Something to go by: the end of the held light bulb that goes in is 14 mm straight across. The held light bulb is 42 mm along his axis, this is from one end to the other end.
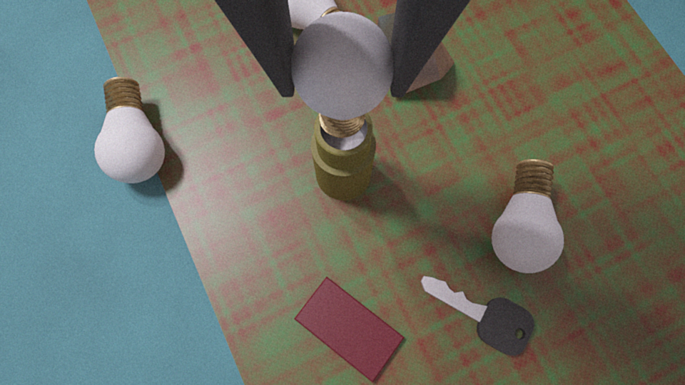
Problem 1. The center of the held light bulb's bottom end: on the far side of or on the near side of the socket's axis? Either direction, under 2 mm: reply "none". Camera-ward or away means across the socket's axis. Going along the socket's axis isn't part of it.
none
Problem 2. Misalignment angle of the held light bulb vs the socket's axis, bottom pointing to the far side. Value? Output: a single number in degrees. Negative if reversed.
0.1
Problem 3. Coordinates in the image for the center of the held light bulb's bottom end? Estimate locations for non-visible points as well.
[342, 117]
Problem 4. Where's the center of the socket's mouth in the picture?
[343, 127]
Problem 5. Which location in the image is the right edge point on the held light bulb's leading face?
[364, 117]
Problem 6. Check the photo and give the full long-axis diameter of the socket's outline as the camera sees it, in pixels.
47 px
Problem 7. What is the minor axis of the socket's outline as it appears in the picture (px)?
44 px
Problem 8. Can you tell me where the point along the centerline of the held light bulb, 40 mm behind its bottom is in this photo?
[342, 42]
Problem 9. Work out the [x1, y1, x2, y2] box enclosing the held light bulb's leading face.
[320, 97, 364, 138]
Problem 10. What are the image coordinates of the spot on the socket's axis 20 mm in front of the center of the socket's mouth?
[343, 99]
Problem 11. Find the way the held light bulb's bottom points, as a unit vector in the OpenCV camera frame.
[0.00, 0.26, 0.96]
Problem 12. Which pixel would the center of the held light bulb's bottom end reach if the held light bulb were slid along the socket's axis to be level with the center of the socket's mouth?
[342, 127]
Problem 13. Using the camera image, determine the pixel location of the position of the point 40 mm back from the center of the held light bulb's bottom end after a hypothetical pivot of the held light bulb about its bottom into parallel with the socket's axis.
[342, 42]
